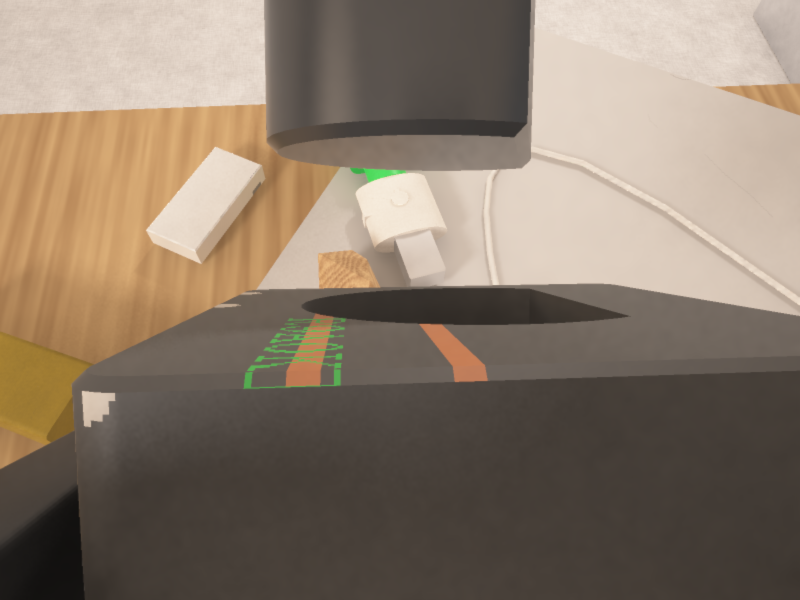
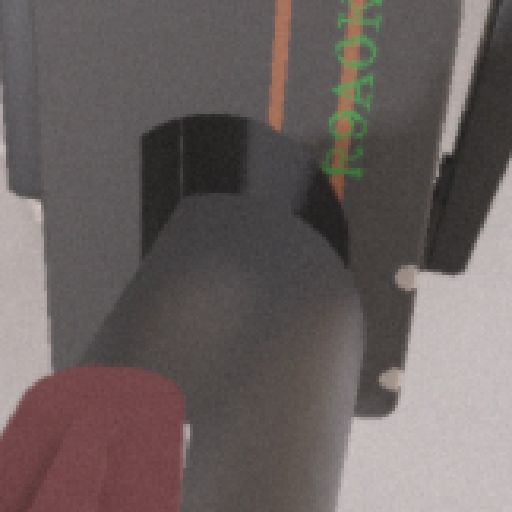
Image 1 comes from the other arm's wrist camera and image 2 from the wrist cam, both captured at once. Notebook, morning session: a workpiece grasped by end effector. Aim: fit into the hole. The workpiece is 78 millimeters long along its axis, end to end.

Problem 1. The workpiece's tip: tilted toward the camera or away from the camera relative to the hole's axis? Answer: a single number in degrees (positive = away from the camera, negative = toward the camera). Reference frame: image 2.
1
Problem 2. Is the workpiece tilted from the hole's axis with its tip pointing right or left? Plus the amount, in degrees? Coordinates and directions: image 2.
right, 1°
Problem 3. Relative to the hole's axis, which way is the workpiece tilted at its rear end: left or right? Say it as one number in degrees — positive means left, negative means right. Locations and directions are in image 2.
1
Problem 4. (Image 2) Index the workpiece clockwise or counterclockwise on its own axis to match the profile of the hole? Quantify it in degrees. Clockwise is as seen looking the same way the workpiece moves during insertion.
counterclockwise, 17°
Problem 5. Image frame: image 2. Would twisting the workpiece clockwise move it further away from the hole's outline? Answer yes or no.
Yes
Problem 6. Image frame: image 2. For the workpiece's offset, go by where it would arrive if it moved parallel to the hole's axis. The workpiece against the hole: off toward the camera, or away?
away
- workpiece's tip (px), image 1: (434, 157)
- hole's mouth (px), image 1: (474, 301)
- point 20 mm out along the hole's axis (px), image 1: (474, 126)
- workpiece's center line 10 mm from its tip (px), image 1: (435, 72)
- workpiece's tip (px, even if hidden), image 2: (222, 336)
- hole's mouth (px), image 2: (215, 255)
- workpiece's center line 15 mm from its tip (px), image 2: (203, 382)
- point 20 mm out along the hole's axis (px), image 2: (192, 310)
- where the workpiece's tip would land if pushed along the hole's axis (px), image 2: (240, 288)
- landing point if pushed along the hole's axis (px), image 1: (435, 298)
